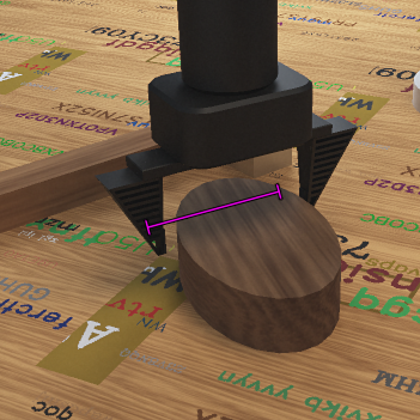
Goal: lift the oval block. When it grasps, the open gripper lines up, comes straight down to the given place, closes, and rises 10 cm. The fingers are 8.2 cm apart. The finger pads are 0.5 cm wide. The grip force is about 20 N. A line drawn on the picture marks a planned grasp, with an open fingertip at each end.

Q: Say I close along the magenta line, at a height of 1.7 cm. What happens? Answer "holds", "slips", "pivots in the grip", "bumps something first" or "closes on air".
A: slips
